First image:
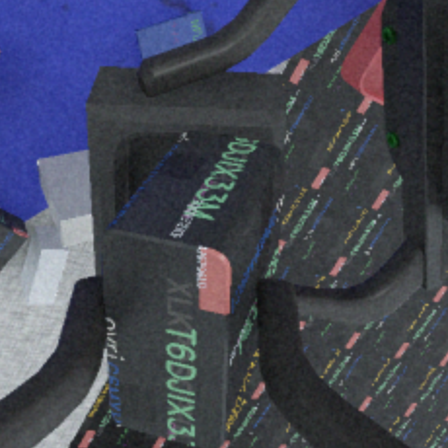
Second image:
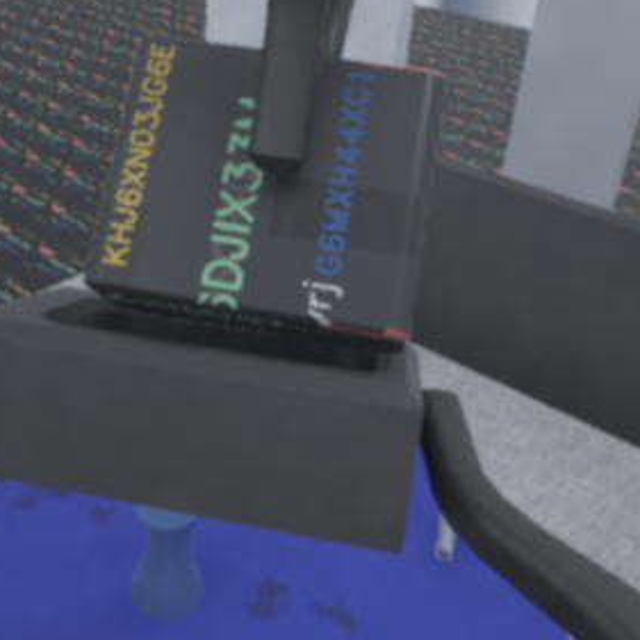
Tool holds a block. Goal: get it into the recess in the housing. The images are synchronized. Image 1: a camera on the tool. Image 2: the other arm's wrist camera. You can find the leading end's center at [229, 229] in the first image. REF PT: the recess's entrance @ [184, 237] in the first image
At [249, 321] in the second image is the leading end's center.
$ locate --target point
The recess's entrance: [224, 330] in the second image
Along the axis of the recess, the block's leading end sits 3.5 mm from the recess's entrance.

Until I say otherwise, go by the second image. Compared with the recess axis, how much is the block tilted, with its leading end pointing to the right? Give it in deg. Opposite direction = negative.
-3
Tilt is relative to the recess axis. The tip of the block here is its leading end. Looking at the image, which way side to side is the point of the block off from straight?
Left
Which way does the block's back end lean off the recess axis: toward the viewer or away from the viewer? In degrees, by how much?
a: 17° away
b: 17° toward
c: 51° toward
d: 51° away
a
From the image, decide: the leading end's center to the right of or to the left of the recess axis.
right
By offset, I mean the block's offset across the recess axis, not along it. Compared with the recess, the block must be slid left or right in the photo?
Left
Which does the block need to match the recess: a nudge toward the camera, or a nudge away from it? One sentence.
It needs a nudge away from the camera.
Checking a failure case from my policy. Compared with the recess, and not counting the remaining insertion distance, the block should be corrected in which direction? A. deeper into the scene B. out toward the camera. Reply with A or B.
A
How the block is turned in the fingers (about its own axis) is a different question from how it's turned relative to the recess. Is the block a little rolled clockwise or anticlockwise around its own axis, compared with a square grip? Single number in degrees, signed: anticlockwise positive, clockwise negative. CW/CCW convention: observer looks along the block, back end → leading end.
0
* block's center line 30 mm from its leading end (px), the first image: [178, 323]
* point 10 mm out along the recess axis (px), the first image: [181, 267]
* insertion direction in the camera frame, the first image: [-0.03, -0.48, 0.88]
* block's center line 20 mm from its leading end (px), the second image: [274, 187]
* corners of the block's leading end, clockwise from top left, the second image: [80, 283], [406, 337], [398, 356], [120, 309]
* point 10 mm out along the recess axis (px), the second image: [232, 265]
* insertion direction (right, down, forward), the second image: [-0.13, 0.99, 0.07]
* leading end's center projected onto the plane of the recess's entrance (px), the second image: [245, 346]
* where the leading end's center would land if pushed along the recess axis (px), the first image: [229, 219]
